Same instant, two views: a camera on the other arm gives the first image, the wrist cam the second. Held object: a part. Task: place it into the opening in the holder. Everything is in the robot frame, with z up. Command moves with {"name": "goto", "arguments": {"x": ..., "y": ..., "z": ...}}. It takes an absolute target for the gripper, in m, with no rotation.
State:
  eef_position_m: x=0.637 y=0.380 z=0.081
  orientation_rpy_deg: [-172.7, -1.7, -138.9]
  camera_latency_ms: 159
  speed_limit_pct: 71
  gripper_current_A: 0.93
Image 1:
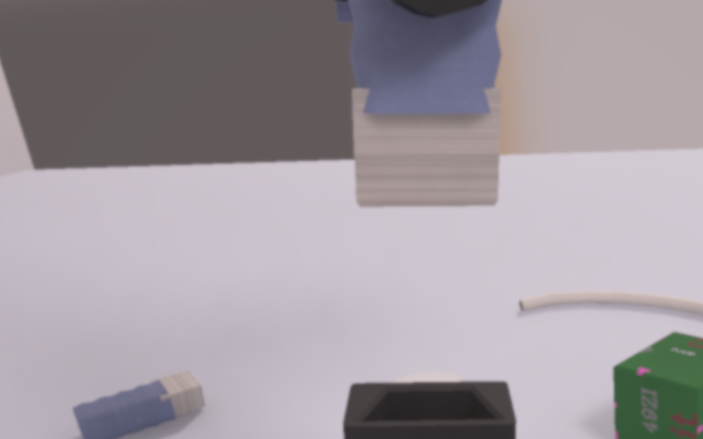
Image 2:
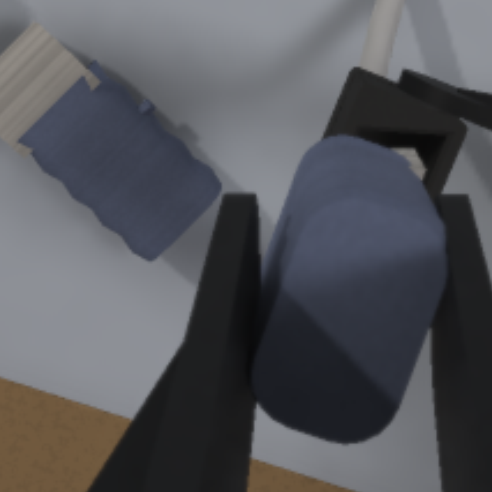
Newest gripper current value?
0.93 A

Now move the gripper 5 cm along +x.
{"name": "goto", "arguments": {"x": 0.687, "y": 0.380, "z": 0.081}}
